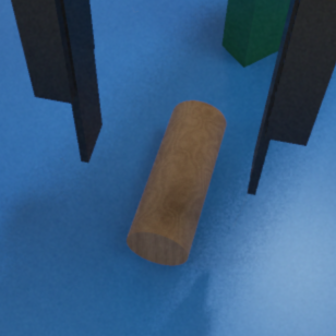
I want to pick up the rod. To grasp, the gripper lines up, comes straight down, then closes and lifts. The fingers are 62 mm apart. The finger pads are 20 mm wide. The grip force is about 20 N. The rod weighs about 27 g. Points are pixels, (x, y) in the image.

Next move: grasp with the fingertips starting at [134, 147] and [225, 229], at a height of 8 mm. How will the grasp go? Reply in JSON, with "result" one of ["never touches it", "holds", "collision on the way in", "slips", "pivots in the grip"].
{"result": "holds"}
